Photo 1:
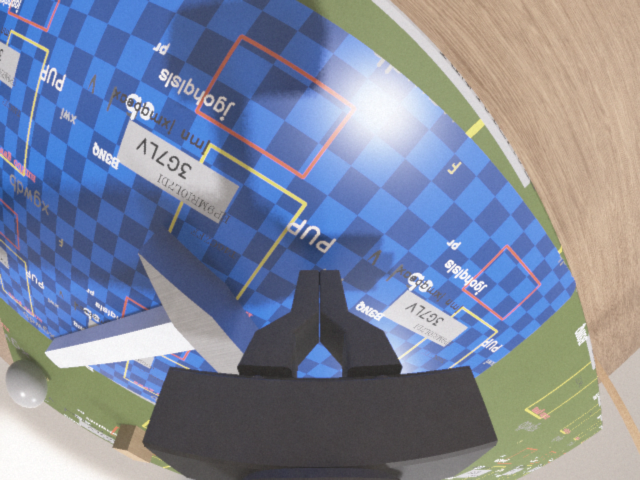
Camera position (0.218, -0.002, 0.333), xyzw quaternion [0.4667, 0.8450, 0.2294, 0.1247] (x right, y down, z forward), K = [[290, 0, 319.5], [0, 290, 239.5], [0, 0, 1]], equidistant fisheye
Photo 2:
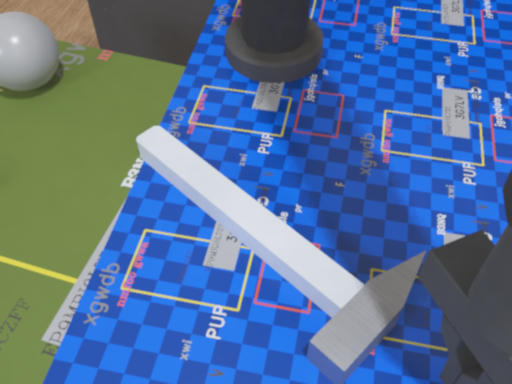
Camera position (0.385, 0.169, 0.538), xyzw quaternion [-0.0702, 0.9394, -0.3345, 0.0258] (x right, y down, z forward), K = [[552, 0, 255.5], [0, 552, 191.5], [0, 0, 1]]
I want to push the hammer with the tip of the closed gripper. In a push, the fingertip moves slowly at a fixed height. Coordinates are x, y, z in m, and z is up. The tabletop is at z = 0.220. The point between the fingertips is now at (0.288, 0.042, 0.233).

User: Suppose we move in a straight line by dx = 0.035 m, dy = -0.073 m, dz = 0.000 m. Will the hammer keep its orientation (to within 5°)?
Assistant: No.

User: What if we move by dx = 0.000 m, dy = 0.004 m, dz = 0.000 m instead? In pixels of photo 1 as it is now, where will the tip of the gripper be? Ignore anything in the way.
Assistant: (326, 290)

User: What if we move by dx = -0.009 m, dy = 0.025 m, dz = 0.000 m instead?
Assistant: (375, 295)

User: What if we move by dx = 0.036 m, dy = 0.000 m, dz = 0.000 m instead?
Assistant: (282, 331)

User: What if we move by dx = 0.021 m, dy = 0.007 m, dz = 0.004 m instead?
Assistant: (308, 326)
